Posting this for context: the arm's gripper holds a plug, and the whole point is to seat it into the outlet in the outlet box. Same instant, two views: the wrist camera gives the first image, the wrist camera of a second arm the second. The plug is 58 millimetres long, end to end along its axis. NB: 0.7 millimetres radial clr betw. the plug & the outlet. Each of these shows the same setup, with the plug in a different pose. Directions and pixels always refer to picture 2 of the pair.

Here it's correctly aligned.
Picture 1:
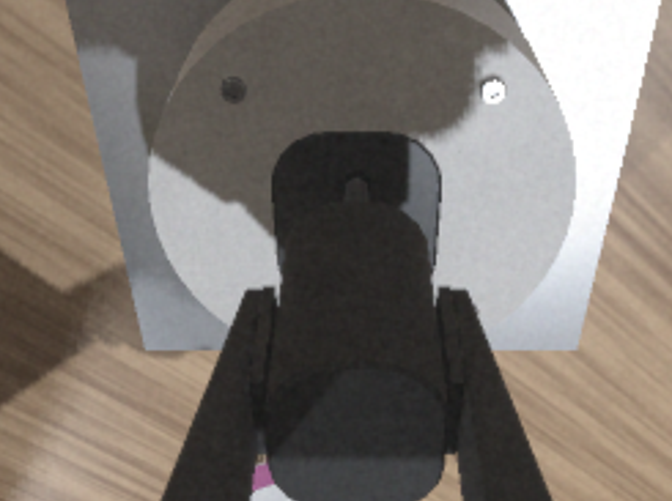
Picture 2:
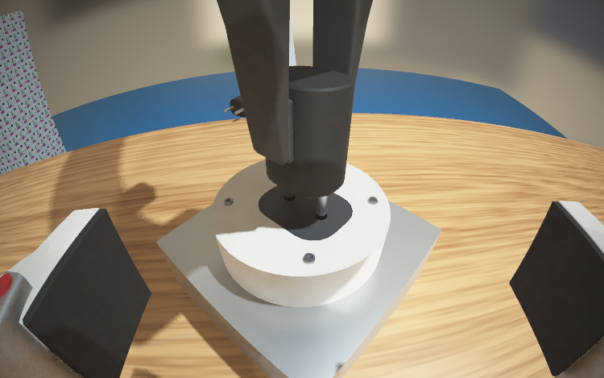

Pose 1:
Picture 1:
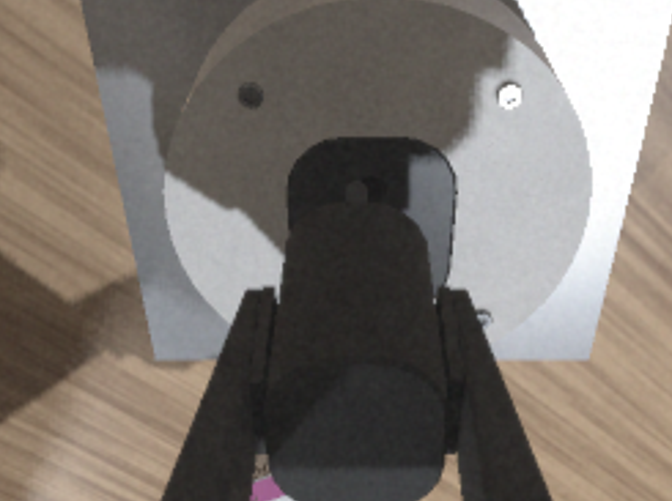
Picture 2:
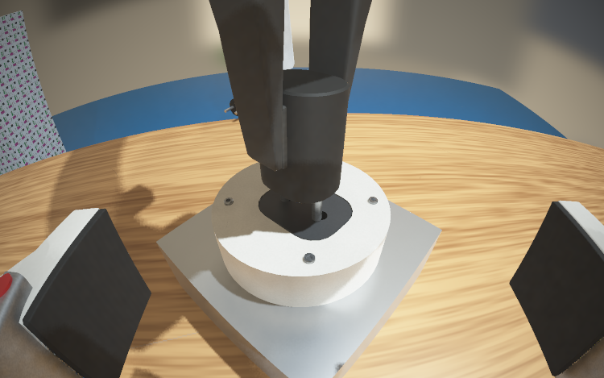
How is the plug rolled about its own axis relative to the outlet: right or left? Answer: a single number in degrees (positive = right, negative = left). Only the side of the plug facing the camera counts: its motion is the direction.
0
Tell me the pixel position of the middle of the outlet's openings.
(304, 205)
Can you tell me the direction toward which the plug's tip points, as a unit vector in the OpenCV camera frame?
[-0.03, 0.68, 0.73]

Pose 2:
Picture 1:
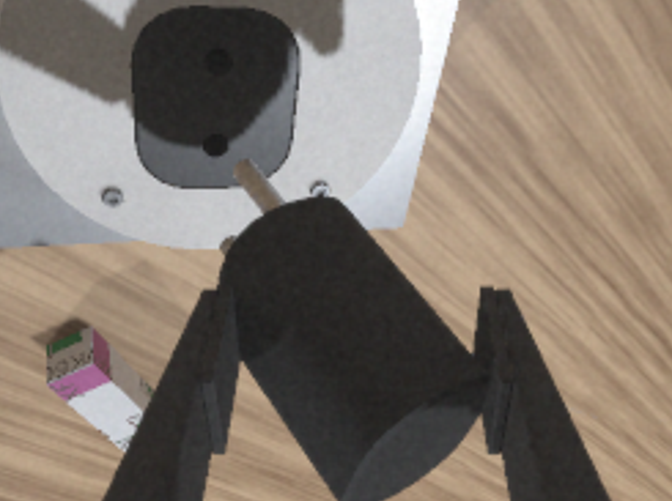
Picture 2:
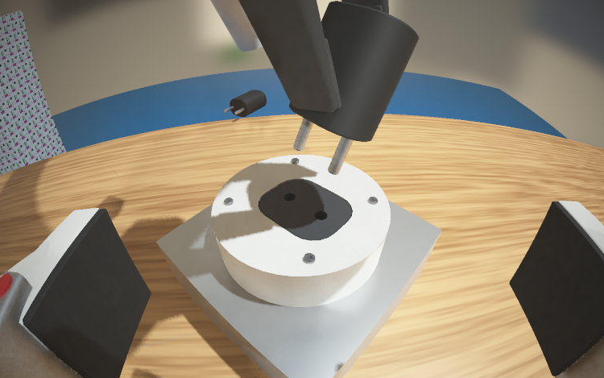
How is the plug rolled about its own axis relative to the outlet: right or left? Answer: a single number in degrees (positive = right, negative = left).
-3
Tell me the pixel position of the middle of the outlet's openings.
(304, 205)
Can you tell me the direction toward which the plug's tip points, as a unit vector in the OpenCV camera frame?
[-0.35, 0.76, 0.55]
